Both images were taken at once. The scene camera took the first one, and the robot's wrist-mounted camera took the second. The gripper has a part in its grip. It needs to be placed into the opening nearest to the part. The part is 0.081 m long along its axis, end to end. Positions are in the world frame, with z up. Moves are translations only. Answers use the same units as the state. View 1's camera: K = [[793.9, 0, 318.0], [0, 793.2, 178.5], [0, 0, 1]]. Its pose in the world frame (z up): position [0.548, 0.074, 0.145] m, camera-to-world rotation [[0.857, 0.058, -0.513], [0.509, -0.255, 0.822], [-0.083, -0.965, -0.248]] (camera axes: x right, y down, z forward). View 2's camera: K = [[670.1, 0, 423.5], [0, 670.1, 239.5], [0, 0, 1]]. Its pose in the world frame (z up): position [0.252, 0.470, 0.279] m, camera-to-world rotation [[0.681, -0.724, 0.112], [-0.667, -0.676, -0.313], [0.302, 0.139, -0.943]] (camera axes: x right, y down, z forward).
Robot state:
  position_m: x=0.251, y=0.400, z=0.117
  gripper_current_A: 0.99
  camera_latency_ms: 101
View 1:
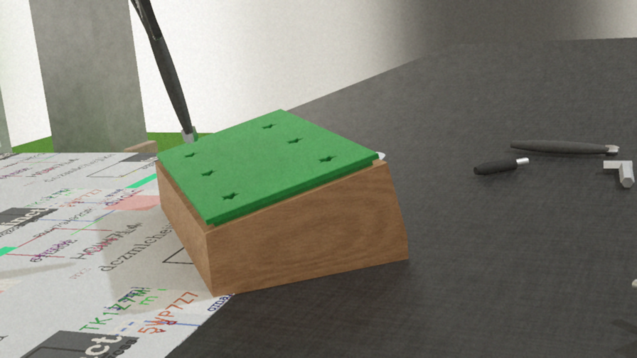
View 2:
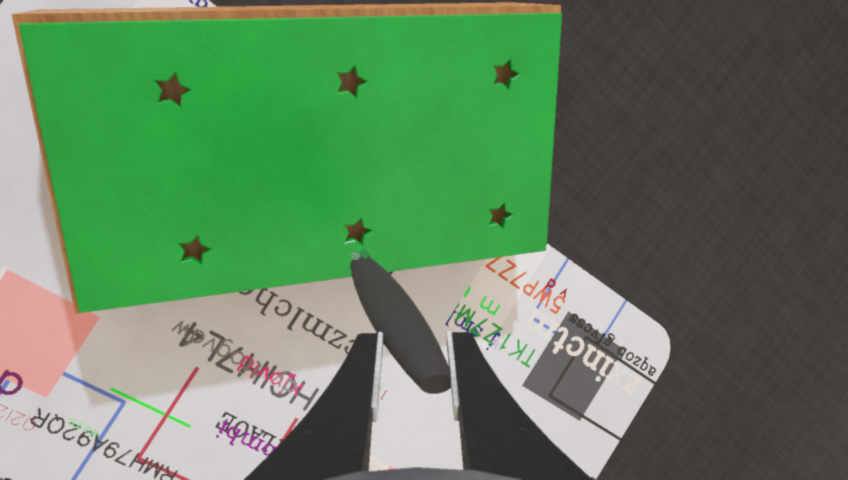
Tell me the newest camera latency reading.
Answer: 101 ms
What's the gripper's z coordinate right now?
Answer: 0.117
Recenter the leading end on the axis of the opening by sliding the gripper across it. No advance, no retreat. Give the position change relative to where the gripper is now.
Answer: x=0.004, y=-0.001, z=0.000
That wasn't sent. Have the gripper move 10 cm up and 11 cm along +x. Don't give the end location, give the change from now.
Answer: x=0.110, y=0.000, z=0.100
